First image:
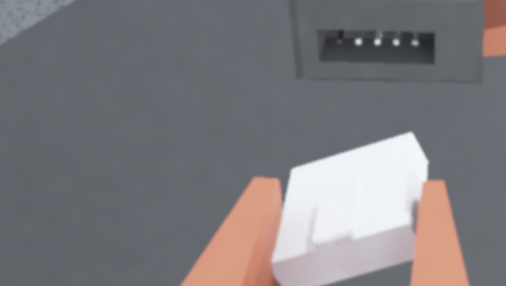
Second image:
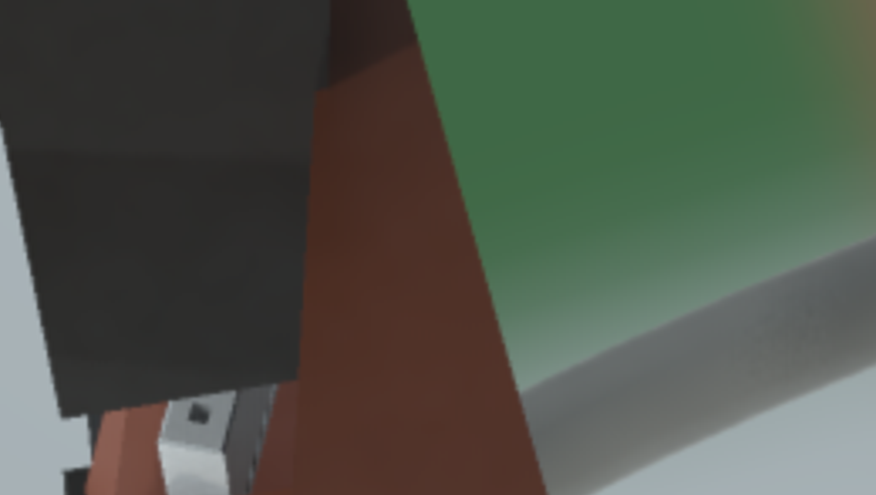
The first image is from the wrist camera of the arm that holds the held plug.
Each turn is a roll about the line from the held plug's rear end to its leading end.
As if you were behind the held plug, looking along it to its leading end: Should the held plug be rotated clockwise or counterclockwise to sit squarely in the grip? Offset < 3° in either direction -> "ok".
clockwise
